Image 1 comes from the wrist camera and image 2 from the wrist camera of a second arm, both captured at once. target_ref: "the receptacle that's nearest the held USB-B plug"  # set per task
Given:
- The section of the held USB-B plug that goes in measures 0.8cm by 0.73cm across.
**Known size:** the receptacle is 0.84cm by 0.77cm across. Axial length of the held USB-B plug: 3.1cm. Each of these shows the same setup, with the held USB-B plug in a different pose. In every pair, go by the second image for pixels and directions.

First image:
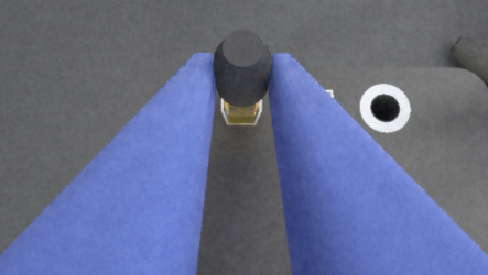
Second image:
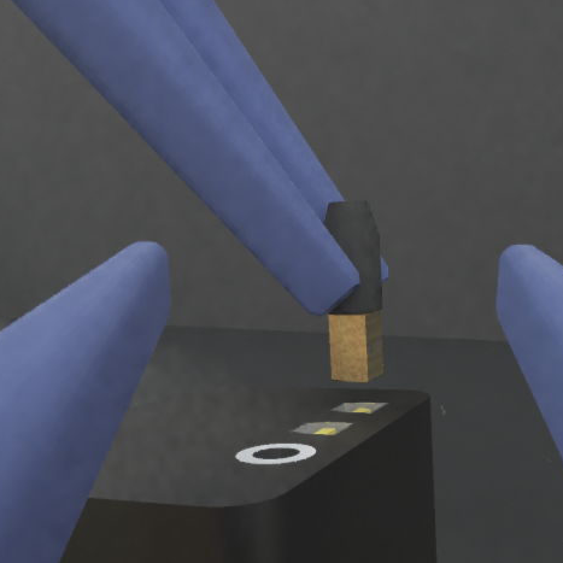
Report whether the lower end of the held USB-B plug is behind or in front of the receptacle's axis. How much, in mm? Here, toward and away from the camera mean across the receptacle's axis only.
0.0 mm
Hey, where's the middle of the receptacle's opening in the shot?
x=358, y=407
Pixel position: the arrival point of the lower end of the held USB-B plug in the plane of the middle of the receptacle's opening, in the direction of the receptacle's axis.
x=358, y=407

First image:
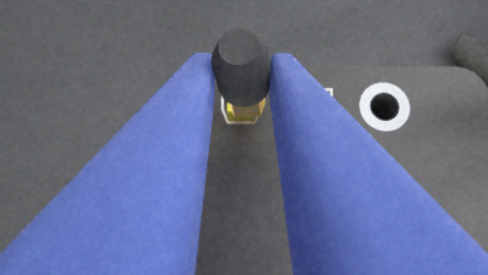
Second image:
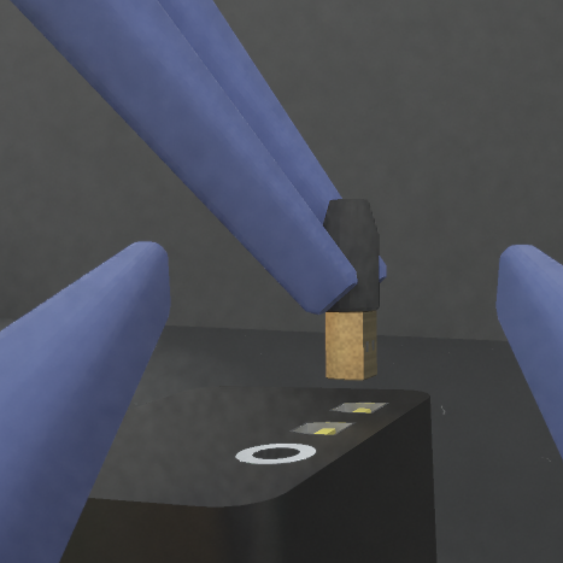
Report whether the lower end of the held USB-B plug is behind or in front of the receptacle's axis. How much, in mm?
In front, 0.9 mm
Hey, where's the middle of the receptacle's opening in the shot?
x=358, y=407
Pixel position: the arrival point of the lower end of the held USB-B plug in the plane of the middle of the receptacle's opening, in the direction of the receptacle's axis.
x=352, y=408

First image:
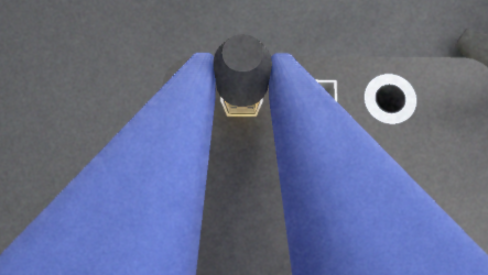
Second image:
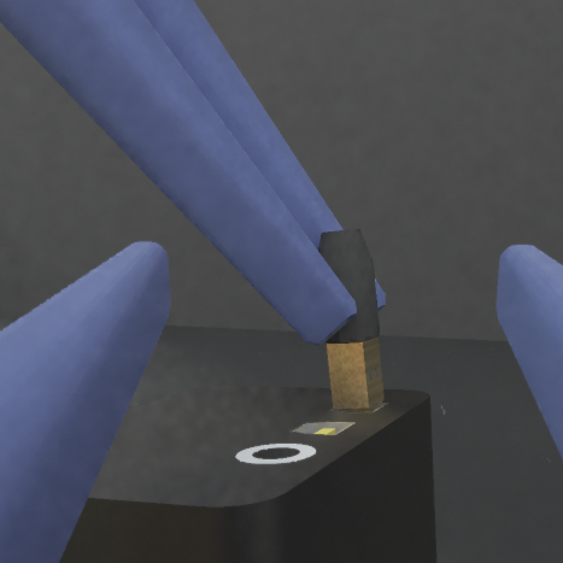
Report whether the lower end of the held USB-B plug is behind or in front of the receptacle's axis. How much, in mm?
0.0 mm
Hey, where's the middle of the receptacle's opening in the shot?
x=358, y=407
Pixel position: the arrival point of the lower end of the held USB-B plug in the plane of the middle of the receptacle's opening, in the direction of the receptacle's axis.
x=357, y=407

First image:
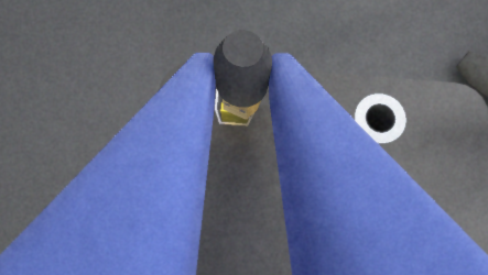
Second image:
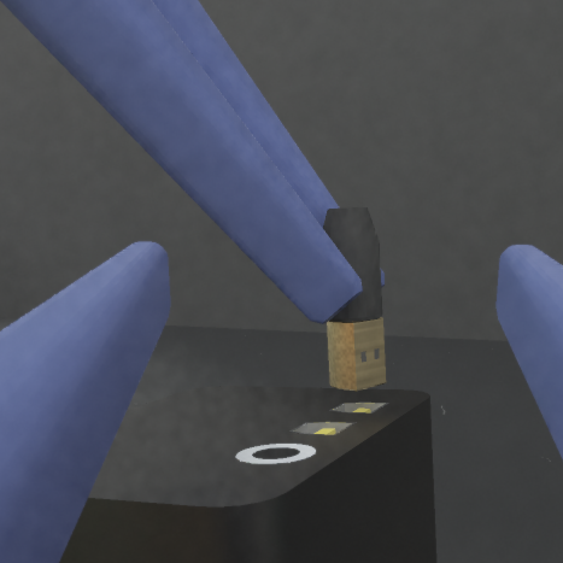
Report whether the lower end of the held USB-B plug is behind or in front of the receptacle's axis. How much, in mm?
In front, 1.4 mm
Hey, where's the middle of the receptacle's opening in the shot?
x=358, y=407
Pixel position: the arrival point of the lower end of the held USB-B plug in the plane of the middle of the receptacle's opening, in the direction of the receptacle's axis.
x=357, y=409
